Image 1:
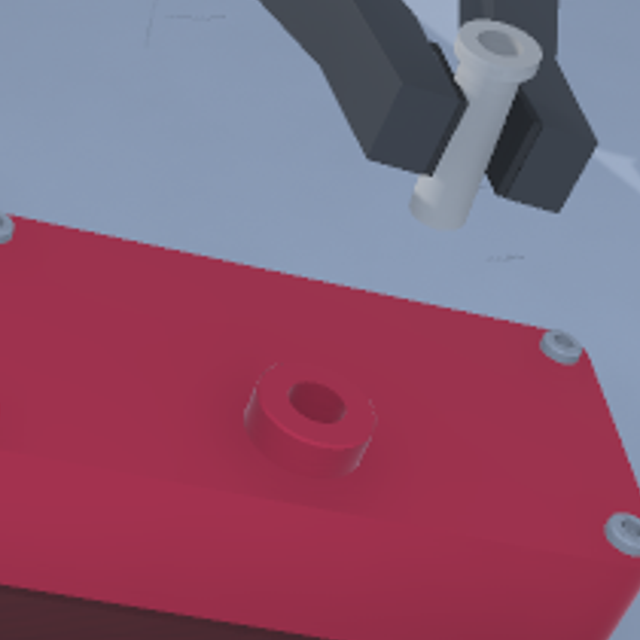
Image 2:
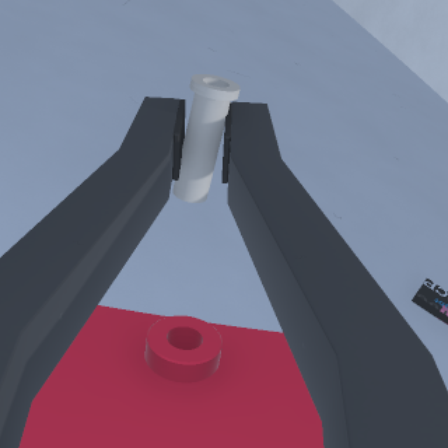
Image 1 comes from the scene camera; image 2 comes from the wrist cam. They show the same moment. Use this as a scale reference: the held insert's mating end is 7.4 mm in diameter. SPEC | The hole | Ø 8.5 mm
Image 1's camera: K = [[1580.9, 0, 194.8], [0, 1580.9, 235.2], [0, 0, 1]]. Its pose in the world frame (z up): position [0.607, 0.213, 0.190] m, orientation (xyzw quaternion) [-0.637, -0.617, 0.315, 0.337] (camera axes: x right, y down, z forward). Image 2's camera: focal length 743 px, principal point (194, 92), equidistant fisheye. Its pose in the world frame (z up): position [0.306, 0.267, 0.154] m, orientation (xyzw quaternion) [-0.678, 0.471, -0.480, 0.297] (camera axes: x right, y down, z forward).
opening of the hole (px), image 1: (317, 402)
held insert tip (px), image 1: (437, 211)
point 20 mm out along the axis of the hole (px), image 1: (365, 291)
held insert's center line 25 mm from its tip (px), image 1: (499, 46)
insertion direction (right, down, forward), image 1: [-0.28, 0.79, 0.54]
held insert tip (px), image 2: (189, 194)
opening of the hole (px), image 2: (184, 338)
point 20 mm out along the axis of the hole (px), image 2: (194, 269)
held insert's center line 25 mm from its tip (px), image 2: (215, 84)
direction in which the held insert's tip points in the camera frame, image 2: [-0.21, 0.93, 0.30]
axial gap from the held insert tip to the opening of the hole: 36.5 mm
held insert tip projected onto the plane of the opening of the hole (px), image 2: (172, 327)
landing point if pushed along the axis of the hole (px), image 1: (342, 422)
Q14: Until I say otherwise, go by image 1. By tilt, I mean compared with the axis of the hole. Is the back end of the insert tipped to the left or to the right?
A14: left
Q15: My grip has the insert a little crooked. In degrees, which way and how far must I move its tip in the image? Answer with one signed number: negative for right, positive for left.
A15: 3.3°
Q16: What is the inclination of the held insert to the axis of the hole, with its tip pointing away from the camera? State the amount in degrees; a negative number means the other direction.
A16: 5.9
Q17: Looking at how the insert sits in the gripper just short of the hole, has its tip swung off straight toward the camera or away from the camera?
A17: Its tip has swung 5.9° away from the camera.
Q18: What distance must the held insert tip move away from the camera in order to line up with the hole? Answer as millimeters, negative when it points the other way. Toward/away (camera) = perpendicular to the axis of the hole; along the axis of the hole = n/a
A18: 1.9
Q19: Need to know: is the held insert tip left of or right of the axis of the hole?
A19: right
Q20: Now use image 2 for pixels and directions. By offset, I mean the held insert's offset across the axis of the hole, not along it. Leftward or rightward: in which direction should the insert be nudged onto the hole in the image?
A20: Rightward
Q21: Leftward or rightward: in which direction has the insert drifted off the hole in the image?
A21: Leftward
